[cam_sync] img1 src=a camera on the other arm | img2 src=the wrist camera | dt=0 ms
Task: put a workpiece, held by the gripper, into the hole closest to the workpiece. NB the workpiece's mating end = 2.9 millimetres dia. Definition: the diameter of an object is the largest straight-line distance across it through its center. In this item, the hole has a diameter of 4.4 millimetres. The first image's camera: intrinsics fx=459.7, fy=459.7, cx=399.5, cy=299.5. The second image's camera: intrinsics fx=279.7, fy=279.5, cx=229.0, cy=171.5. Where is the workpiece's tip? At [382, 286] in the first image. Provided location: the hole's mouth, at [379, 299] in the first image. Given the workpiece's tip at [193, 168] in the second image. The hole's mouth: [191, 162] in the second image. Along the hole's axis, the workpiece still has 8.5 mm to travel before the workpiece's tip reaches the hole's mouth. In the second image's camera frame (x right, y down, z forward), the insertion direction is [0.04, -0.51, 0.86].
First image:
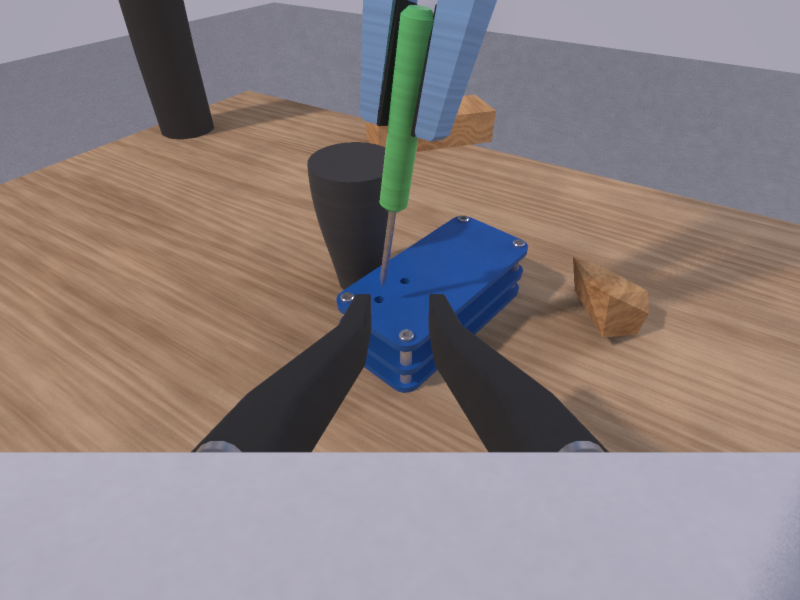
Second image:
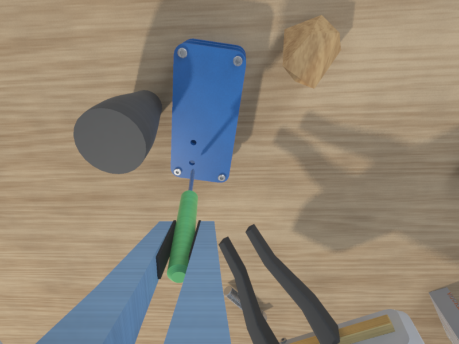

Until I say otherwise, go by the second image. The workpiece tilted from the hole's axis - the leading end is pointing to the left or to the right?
left

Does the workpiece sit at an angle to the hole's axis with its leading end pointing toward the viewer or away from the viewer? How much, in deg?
away, 6°

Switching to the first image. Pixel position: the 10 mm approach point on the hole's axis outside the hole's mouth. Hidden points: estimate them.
[378, 281]

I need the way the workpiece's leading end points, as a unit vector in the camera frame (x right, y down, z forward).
[-0.13, 0.74, 0.66]

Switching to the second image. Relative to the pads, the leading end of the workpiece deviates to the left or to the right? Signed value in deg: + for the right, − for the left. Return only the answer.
-4

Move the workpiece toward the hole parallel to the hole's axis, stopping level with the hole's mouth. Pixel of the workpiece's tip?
[194, 163]

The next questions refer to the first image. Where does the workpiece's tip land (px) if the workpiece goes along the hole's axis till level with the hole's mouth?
[382, 301]

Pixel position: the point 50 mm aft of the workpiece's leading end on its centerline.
[397, 176]

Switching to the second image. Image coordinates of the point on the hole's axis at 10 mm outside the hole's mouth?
[189, 169]

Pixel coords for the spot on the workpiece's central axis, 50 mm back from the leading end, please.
[188, 207]

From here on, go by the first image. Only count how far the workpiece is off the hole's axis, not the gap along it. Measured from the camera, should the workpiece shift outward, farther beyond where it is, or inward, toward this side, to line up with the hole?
Outward

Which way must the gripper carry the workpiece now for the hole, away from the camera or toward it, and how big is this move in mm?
Away from the camera, 2 mm.
